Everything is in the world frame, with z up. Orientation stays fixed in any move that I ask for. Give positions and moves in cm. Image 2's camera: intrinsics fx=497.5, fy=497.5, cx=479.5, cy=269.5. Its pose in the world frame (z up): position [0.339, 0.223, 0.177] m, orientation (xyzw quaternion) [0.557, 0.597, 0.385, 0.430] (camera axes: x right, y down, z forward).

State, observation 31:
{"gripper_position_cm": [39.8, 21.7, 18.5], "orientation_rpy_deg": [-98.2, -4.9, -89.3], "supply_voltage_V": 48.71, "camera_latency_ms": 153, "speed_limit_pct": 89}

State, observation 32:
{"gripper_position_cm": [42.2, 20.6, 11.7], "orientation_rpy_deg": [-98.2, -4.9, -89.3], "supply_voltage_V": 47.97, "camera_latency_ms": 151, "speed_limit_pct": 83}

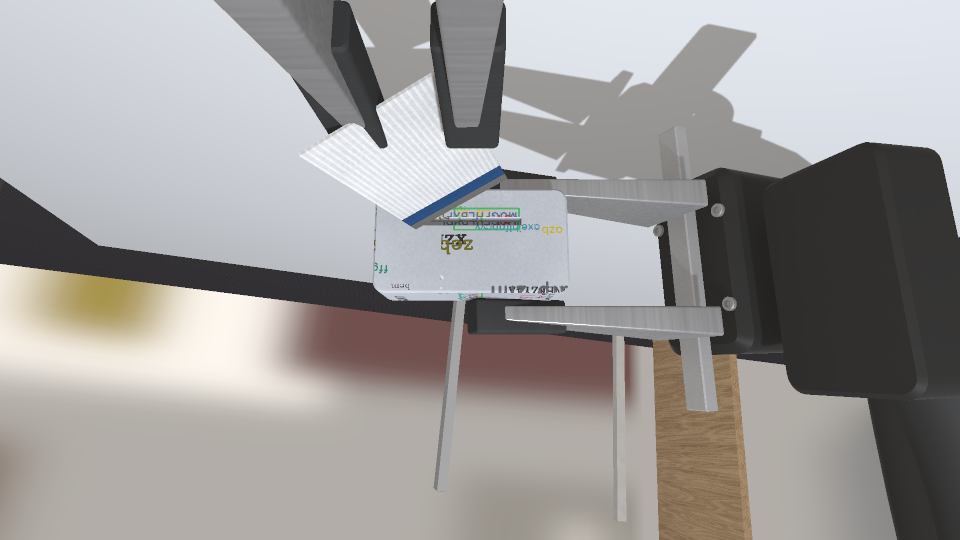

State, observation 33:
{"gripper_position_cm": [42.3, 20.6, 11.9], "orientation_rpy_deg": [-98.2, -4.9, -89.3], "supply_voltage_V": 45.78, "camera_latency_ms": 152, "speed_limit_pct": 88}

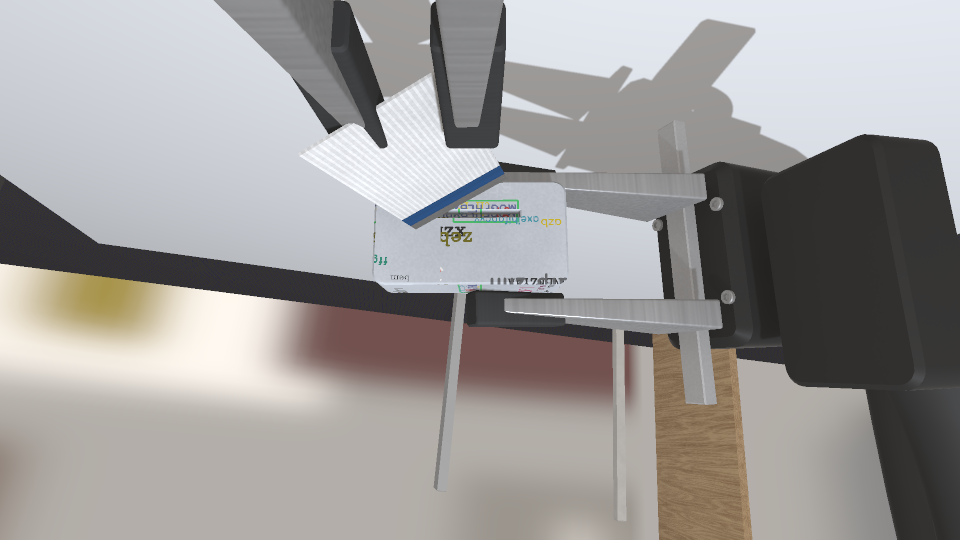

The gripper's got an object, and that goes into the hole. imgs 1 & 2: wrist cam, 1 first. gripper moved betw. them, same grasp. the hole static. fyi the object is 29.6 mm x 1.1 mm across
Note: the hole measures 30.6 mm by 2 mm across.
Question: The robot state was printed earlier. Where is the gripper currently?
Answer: [42.3, 20.6, 11.9]
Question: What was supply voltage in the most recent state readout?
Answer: 45.78 V
